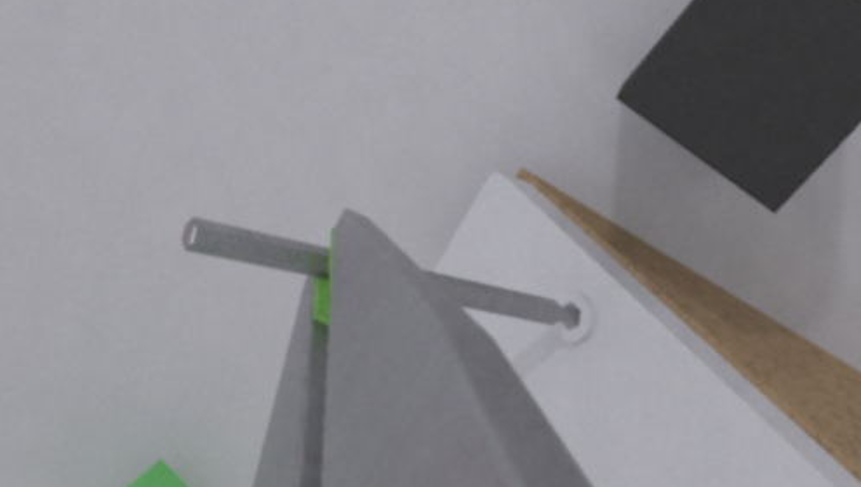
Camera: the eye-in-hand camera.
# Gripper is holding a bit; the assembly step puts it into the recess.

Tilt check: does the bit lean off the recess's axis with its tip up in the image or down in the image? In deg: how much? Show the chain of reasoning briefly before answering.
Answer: Tip at (554, 312)
50 mm back along its center line: (333, 265)
If it were straight, that would be at (333, 265)
The difference has a component of 0.0 px up in the image
At about 6.7 px/mm, that's 0.0 / 6.7 = 0.0 mm
Its rear end leans asin(0.0 / 50) = 0° that way
Final answer: 0°

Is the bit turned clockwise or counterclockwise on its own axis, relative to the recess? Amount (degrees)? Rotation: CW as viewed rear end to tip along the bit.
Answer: 0°
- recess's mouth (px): (570, 316)
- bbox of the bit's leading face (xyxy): [545, 300, 563, 325]
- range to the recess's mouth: 15.3 cm
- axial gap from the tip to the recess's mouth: 4.3 mm
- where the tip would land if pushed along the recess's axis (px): (570, 316)
